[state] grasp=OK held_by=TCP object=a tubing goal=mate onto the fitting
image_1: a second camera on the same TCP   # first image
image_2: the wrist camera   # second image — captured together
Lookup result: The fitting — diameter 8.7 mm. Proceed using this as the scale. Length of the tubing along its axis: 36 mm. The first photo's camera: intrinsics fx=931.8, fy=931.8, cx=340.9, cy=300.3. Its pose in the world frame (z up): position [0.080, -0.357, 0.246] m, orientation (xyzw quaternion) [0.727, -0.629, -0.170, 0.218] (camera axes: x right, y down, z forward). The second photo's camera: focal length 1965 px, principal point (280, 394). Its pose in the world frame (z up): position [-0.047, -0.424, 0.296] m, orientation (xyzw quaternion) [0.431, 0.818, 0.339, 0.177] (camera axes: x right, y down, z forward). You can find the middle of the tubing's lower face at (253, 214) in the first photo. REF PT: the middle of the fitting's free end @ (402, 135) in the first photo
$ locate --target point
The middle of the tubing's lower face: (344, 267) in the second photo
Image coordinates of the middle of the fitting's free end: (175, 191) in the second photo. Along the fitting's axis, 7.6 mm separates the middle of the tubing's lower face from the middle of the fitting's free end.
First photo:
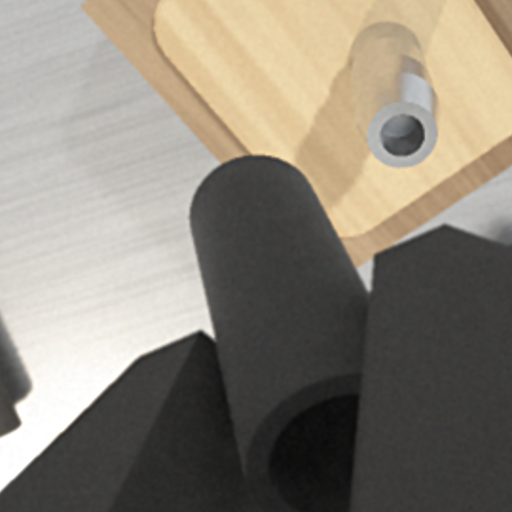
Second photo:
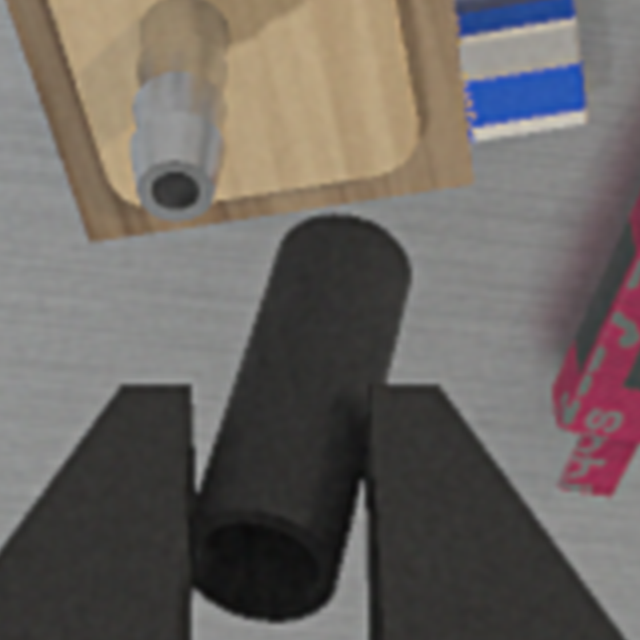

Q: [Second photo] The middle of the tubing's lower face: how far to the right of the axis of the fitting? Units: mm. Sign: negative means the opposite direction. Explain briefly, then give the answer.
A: Leading end at (344, 267), fitting at (175, 191)
Gap along the axis ≈ 7.6 mm
Pushed straight on, it lands at (342, 210)
Its miss has a component of 166.7 px to the right
Scale that way ≈ 11.39 px/mm
Offset = 166.7 / 11.39 = 14.6 mm
So: 14.6
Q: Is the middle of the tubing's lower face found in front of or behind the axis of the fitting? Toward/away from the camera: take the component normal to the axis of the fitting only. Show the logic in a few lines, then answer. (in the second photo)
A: The second photo: leading end at (344, 267), fitting at (175, 191)
The first photo: leading end at (253, 214), fitting at (402, 135)
Let g be the gap along the axis, d the offset away from the second photo's camera, and s the offset to the right in the second photo
s ≈ 14.6 mm
In the second photo it looks 5.5 mm out along the axis: 0.63 g + 0.77 d - 0.05 s = 5.5
In the first photo it looks 3.9 mm out along the axis: 0.38 g - 0.9 d + 0.18 s = 3.9
Solving: g = 7.7 mm, d = 1.8 mm
So: behind
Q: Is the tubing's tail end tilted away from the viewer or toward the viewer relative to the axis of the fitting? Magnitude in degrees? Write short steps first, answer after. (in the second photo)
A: If it were straight, the tubing would be seen about 41° from end-on
It's seen about 39° from end-on
Its tail end leans 41 - 39 = 2° toward the viewer, so its leading end points away from the viewer
So: toward, 2°
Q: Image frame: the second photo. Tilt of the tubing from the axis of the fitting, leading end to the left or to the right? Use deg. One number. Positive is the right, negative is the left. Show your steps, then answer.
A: Leading end at (344, 267)
30 mm back along its center line: (273, 512)
If it were straight, that would be at (354, 532)
The difference has a component of 81.1 px to the left
At about 13.42 px/mm, that's 81.1 / 13.42 = 6.0 mm
Its tail end leans asin(6.0 / 30) = 12° that way, so its leading end points to the right
So: 12
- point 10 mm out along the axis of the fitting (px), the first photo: (412, 179)
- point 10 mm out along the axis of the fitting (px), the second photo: (171, 267)
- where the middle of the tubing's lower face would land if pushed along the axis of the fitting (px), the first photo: (257, 179)
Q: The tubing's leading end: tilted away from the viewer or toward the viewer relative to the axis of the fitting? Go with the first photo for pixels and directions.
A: away
